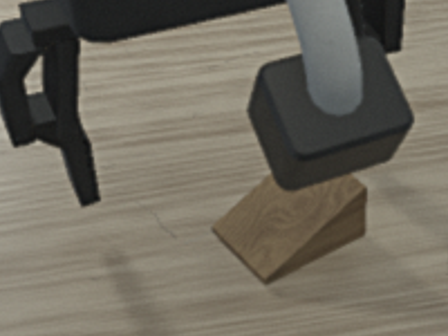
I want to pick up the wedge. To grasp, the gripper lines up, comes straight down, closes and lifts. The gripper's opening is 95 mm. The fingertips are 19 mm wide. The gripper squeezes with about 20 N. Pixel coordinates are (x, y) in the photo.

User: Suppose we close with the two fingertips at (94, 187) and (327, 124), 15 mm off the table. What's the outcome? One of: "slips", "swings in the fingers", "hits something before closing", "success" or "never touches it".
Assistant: never touches it
